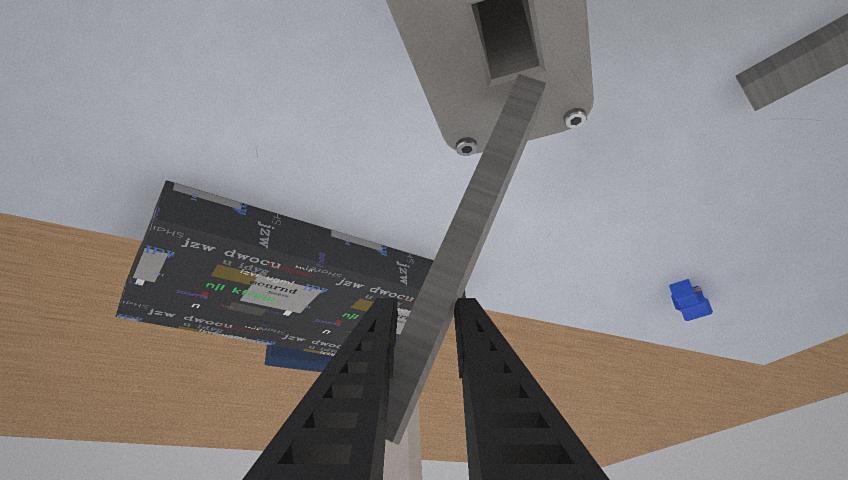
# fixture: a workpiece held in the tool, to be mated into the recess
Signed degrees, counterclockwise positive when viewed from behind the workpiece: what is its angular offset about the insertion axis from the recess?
-18
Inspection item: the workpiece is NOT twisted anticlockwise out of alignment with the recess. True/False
True
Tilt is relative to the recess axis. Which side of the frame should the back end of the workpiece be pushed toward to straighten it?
Right
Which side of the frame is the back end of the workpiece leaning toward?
Left
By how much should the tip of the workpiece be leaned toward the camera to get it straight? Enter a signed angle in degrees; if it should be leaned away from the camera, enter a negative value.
-3°
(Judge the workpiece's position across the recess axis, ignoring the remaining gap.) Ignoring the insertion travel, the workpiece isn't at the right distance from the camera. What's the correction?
Bring it closer to the camera.
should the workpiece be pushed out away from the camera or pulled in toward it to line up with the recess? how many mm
pulled in toward the camera, 15.1 mm
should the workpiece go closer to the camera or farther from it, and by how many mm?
closer to the camera, 15.1 mm
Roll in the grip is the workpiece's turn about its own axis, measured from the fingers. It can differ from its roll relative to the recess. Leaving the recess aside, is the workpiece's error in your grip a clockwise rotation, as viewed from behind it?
No
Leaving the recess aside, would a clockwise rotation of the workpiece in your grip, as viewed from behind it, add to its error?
No
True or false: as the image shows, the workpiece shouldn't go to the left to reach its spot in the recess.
False
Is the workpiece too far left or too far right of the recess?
right
